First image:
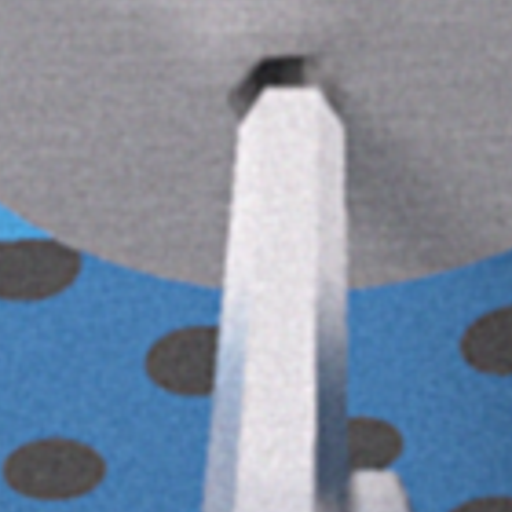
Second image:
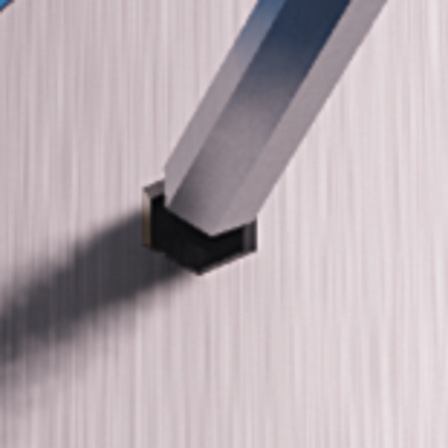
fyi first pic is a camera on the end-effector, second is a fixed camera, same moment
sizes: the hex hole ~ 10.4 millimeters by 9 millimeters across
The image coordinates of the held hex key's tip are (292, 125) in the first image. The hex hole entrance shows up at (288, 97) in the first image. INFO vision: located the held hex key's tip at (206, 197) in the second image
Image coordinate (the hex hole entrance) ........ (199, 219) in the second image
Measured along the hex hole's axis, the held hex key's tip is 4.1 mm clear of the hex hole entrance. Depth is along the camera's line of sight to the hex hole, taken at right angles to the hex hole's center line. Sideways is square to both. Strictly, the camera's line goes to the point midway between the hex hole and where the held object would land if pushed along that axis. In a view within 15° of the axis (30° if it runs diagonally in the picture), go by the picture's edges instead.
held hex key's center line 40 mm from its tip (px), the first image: (280, 407)
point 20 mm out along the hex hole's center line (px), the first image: (307, 244)
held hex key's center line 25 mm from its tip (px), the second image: (302, 33)
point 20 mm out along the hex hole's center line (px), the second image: (235, 108)
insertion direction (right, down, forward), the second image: [0.04, 0.41, 0.91]
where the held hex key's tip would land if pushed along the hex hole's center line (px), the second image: (199, 219)
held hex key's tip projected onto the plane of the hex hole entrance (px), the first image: (288, 97)
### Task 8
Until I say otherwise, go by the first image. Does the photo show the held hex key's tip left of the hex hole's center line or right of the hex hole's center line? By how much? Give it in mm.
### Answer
0.0 mm
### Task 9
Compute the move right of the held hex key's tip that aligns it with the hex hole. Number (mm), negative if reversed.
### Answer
0.0
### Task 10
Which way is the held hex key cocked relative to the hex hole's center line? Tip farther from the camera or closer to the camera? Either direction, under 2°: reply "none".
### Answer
farther
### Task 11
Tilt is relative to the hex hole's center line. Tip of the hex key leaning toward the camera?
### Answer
No
